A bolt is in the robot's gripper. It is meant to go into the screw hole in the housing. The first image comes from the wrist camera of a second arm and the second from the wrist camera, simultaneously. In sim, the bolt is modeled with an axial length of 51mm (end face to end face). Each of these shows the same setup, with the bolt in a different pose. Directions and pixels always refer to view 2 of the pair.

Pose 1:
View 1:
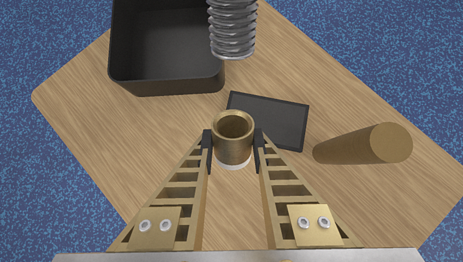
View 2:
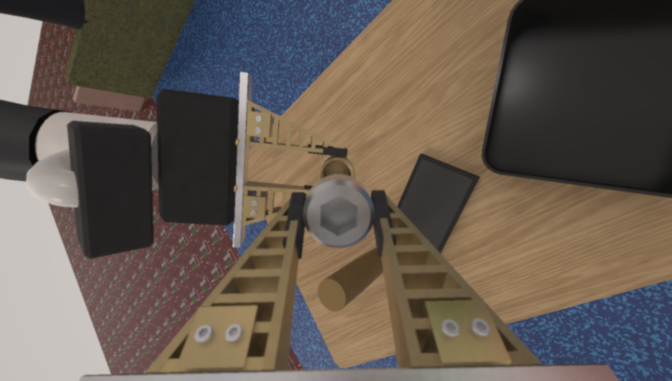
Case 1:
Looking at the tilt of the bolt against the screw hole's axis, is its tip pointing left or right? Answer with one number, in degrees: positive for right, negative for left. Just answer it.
0

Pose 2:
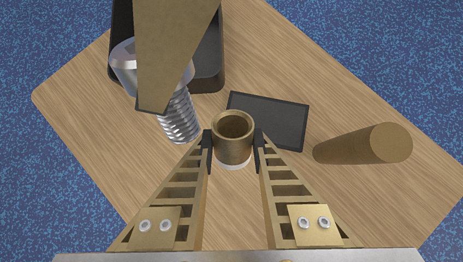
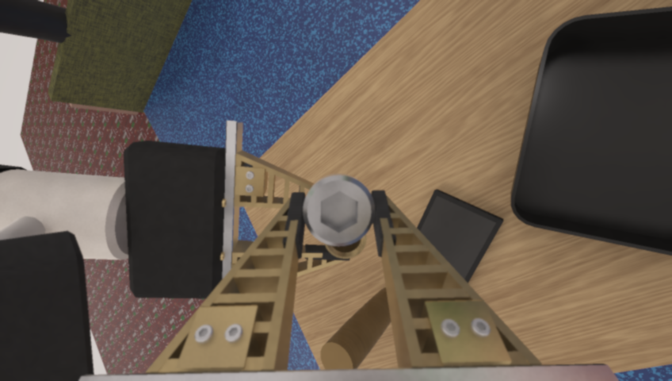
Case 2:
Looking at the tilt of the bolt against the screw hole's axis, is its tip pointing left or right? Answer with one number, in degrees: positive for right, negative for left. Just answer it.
-2

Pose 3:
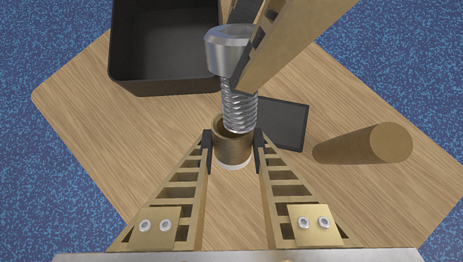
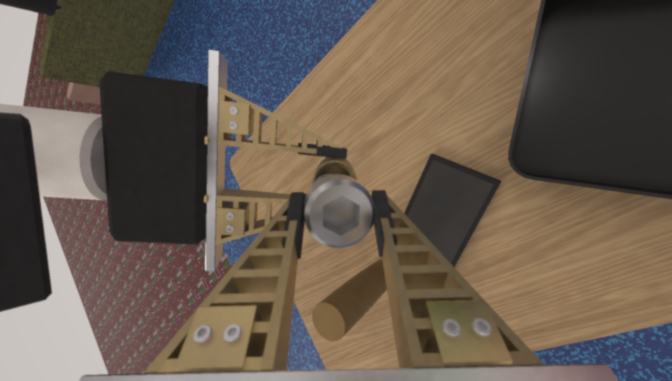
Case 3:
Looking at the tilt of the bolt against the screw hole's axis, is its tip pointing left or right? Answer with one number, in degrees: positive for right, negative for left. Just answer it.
-7

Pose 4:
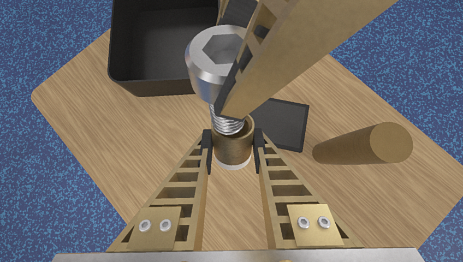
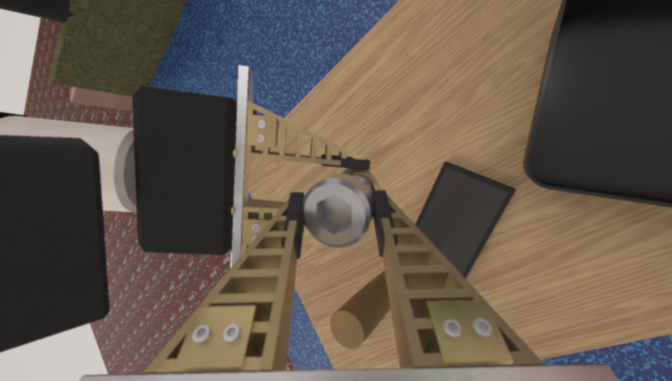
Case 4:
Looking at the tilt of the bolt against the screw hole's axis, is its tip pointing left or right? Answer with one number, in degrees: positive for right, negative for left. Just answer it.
15

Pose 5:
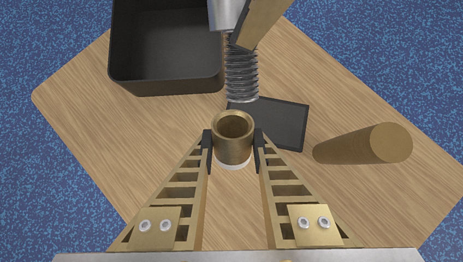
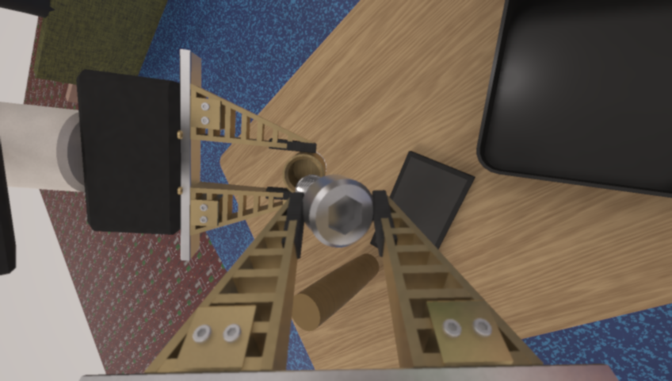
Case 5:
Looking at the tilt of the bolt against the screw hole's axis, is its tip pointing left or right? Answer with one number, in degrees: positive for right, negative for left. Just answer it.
-22

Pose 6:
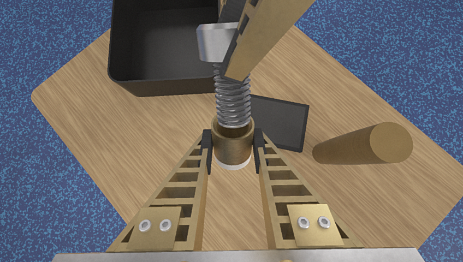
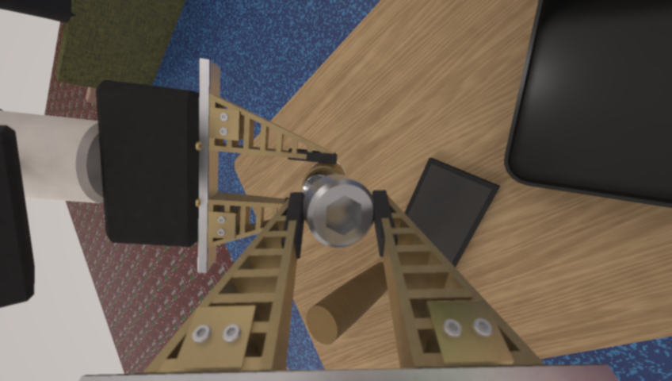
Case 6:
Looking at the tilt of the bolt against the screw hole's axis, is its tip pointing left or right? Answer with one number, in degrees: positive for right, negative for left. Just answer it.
-18
